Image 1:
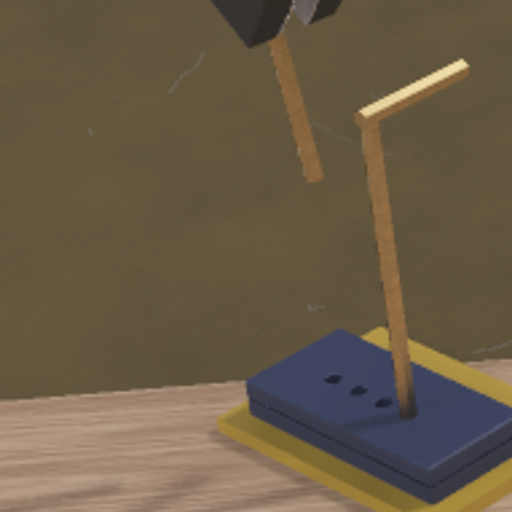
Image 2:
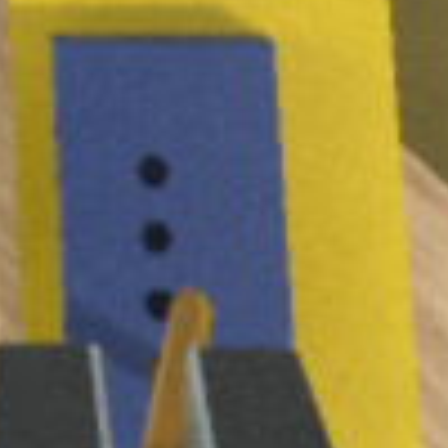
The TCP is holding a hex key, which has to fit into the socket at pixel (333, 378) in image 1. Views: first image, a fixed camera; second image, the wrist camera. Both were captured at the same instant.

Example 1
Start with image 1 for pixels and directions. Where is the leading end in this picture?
[315, 178]

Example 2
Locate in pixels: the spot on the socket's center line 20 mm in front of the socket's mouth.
[319, 286]

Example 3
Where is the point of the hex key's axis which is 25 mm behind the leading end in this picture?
[282, 59]

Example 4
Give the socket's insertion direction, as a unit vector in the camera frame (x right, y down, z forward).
[0.07, 0.83, 0.56]

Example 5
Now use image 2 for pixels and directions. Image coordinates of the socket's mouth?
[153, 171]

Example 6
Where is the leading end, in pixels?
[191, 307]

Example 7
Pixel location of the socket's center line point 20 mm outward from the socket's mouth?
[167, 210]

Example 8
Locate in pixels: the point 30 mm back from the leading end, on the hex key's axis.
[174, 411]

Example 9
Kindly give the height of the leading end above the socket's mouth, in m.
0.0435 m

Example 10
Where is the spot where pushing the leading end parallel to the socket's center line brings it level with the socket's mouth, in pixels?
[156, 202]

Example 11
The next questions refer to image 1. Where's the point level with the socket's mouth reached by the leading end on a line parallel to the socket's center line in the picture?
[345, 384]

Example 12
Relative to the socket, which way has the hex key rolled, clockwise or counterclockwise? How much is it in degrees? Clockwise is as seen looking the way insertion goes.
Hard to tell from this view: probably between 13° clockwise and 20° counterclockwise. I'd look again from closer, or from another side.

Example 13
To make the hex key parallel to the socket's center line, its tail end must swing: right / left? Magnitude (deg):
Right, 6°

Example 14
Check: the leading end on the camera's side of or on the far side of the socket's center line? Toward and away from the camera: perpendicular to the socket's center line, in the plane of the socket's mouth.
Camera's side

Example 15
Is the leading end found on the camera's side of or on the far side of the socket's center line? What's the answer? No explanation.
Camera's side

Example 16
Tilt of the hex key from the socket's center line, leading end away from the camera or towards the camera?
Away

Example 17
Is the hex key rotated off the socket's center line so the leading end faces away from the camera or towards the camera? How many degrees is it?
Away, 4°

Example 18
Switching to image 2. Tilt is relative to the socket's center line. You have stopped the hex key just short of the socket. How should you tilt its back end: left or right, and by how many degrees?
Right, 7°

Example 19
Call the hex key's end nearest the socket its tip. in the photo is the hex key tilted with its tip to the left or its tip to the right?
right

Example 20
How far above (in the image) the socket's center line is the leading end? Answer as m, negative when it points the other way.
-0.0033
